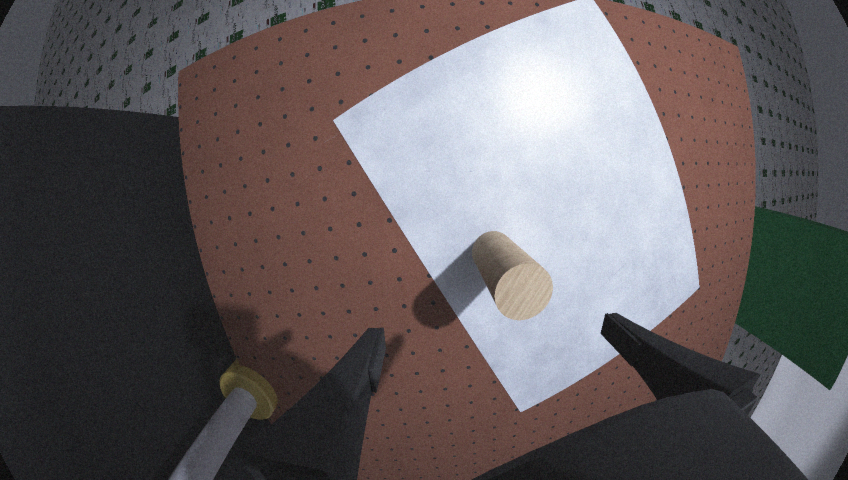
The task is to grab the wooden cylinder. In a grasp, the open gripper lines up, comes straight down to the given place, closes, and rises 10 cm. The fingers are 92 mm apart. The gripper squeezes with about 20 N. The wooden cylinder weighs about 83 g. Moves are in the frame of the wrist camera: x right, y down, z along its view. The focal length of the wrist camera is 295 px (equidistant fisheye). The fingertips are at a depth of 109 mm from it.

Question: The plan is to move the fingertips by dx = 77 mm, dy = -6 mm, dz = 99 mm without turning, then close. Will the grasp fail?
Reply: Yes

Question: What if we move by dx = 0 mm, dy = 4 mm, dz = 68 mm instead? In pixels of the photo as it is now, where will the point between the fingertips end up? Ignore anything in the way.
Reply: [474, 306]

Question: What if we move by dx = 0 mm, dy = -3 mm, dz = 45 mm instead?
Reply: [481, 303]

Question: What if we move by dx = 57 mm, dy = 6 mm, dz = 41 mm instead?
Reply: [577, 315]

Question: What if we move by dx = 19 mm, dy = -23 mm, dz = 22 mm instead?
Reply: [532, 270]
